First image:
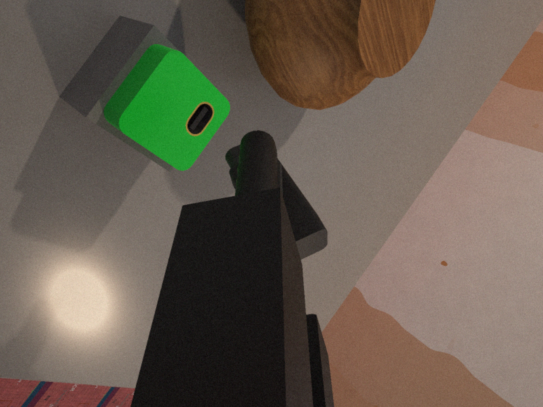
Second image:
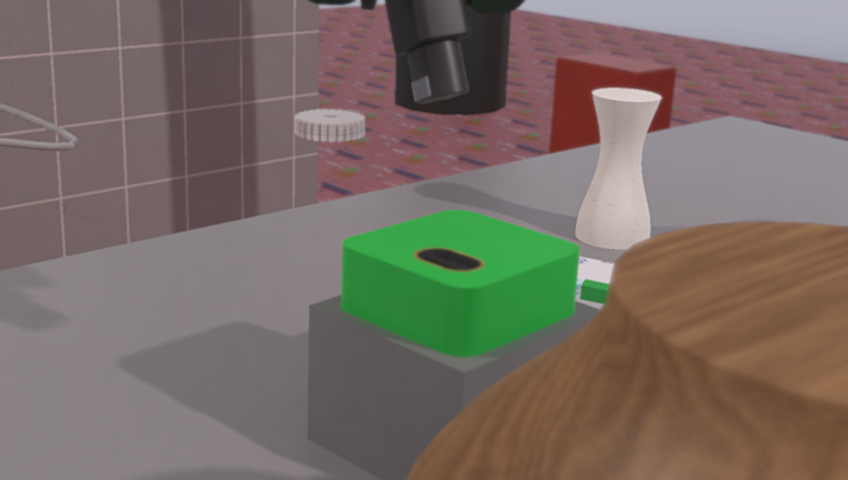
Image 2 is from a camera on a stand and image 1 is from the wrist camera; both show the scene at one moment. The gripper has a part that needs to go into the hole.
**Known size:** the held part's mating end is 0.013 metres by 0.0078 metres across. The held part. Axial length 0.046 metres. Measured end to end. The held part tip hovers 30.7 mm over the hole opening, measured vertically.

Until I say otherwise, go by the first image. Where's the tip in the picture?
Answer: (242, 152)
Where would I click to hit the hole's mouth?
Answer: (200, 119)
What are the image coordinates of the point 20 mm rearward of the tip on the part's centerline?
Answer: (265, 188)
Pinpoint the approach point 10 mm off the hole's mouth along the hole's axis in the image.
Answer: (214, 126)
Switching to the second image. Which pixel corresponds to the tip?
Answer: (442, 97)
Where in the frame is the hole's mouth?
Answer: (448, 259)
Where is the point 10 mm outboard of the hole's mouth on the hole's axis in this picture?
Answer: (451, 209)
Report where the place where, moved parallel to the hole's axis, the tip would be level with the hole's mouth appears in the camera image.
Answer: (435, 254)
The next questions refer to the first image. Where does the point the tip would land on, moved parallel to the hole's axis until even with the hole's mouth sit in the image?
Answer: (195, 126)
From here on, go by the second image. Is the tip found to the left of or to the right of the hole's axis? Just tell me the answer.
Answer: Left
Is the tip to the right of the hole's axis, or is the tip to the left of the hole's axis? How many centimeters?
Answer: Left, 0.27 cm
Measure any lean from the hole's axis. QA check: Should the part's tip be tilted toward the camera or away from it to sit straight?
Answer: The tip should be tilted 15° away from the camera.
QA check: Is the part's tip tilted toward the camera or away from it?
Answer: The tip is tilted 15° toward the camera.
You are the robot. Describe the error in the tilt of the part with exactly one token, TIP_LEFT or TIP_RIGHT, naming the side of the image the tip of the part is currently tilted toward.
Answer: TIP_RIGHT
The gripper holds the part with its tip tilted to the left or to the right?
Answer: The tip is tilted to the right.
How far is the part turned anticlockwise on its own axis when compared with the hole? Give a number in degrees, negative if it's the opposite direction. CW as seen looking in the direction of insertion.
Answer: -26
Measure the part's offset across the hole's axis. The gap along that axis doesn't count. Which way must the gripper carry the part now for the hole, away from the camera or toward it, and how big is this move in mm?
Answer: Toward the camera, 2.2 mm.
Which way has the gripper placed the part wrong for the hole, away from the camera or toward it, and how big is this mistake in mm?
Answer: Away from the camera, 2.2 mm.
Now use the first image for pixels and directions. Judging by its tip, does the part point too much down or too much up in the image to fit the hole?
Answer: up
